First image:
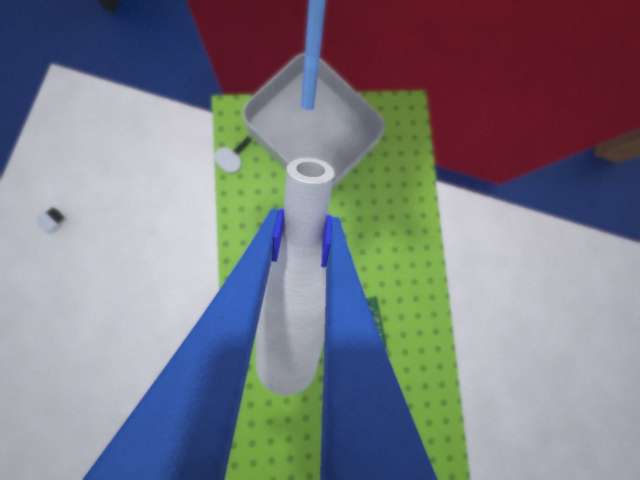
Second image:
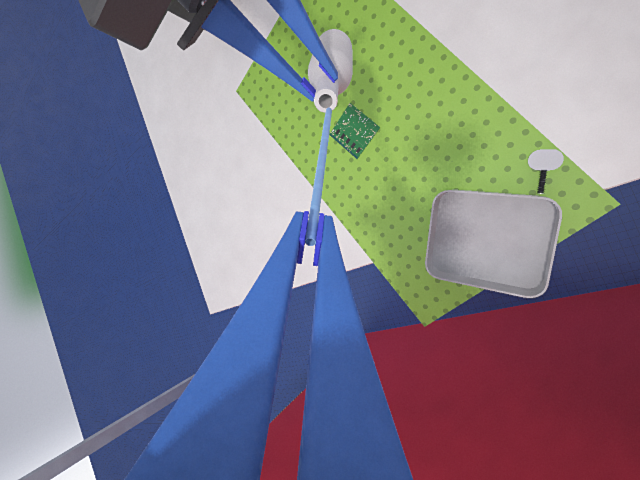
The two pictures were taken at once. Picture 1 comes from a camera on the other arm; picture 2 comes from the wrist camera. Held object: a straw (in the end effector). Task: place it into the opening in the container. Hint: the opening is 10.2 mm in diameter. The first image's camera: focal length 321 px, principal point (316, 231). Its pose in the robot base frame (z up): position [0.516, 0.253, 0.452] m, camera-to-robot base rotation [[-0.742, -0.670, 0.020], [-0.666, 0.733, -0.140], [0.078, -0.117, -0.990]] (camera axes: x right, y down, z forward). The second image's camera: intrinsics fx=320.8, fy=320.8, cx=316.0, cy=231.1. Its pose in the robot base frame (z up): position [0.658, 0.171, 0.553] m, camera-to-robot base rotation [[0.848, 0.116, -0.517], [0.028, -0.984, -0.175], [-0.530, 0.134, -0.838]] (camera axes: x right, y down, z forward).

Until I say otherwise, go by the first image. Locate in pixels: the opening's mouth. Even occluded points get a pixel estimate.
(310, 169)
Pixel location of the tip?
(307, 107)
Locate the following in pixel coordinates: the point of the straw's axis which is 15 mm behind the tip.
(312, 53)
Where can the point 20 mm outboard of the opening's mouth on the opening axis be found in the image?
(317, 112)
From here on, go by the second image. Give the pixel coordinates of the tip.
(328, 110)
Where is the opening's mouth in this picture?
(325, 101)
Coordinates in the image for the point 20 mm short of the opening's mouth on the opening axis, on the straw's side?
(323, 112)
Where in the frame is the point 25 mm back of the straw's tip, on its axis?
(326, 125)
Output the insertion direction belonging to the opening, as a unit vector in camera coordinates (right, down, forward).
[0.08, -0.67, 0.74]
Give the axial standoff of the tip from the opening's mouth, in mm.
20.7
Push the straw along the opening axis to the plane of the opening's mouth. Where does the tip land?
(330, 99)
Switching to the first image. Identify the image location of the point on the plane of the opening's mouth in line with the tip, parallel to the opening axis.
(301, 165)
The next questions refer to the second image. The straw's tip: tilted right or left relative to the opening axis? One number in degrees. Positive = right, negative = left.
0
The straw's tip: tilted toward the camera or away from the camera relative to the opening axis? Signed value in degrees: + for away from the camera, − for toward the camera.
1
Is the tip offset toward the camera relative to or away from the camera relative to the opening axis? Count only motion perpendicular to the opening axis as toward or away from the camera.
toward
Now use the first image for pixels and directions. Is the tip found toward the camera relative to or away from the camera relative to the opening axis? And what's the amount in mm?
1.4 mm away
